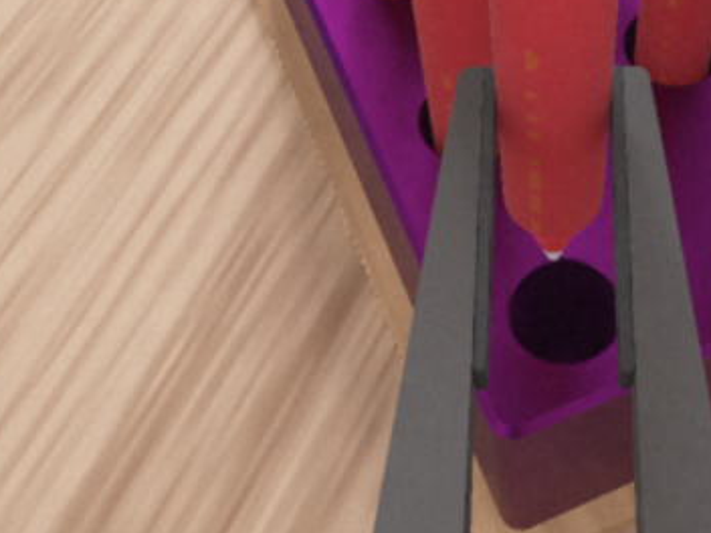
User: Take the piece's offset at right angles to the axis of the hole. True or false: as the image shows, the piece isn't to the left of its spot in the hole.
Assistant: False
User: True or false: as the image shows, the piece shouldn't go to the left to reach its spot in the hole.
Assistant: True
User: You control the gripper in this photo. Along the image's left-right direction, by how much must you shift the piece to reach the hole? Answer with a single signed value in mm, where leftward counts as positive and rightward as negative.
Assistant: -1.7 mm
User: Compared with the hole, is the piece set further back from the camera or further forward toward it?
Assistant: Further back
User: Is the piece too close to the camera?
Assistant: No.
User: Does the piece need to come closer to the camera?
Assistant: Yes.
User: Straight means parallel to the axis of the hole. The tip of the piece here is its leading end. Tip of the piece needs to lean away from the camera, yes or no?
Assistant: No
